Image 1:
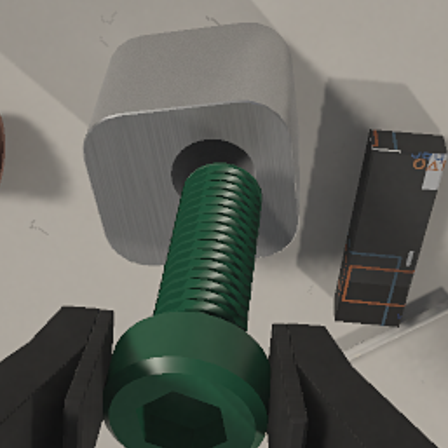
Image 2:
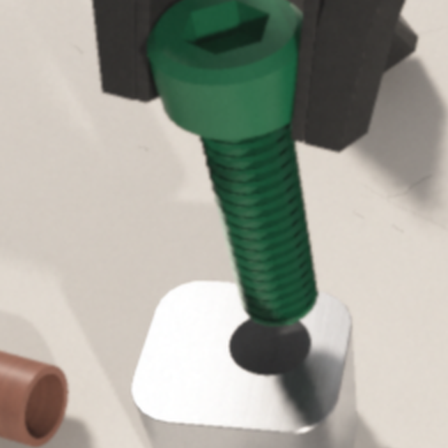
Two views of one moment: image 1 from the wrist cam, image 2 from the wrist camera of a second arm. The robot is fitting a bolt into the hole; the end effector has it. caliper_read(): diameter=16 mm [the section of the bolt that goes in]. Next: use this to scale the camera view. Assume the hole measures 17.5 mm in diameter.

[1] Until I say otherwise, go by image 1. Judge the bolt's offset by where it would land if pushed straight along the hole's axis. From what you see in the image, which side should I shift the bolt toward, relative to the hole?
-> The left

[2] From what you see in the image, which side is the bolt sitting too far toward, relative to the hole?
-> The right

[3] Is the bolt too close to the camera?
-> Yes.

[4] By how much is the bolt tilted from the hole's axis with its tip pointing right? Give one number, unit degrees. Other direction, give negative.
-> 2

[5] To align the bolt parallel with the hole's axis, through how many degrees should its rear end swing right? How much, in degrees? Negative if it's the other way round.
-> 2

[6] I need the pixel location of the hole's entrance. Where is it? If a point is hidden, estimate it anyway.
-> [213, 176]

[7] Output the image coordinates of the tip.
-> [222, 195]

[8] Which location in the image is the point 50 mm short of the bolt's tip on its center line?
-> [189, 382]

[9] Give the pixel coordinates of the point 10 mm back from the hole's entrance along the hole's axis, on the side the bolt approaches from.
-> [210, 204]

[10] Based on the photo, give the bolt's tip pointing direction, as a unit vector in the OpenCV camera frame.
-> [0.14, -0.66, 0.74]

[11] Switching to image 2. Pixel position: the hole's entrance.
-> [269, 343]

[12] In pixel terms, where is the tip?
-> [279, 299]

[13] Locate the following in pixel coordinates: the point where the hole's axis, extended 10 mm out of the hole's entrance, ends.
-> [264, 310]

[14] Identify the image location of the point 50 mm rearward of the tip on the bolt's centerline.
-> [235, 77]

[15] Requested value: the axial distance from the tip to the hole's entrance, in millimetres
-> 11.0 mm

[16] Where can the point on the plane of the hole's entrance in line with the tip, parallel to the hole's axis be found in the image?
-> [285, 335]

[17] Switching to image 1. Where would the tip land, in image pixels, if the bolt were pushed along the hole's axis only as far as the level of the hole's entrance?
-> [225, 164]
